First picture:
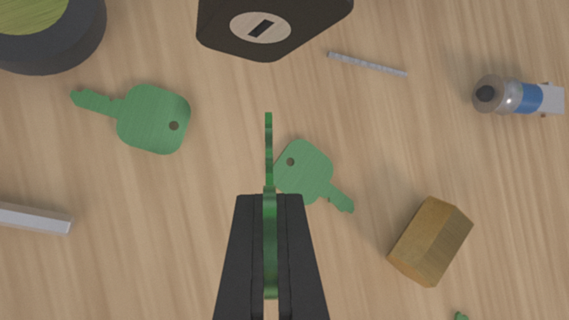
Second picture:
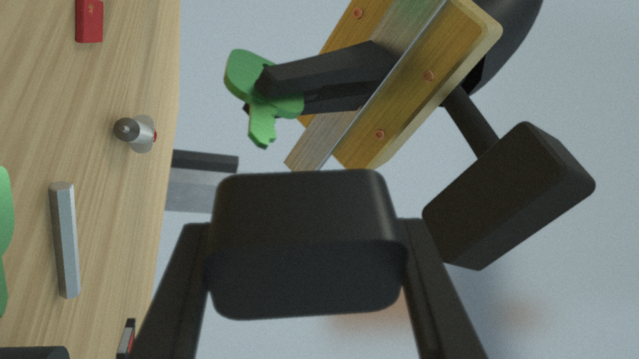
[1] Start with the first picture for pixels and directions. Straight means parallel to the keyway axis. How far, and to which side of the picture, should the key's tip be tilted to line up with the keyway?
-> 4° to the right
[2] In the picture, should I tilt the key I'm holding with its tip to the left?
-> No
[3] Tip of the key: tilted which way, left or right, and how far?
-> 4° to the left
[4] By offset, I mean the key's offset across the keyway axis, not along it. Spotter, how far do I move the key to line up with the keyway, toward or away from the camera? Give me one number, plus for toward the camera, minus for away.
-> +11 mm
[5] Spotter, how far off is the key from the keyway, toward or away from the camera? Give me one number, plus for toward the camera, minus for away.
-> -11 mm
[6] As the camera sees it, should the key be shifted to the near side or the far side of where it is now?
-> the near side
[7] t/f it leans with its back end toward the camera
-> false
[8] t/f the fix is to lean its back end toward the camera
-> true
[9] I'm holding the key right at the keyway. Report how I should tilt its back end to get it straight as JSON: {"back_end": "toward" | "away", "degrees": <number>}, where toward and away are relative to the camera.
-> {"back_end": "toward", "degrees": 2}
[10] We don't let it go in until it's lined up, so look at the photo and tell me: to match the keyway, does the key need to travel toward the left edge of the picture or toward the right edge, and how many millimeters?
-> Toward the left edge, 3 mm
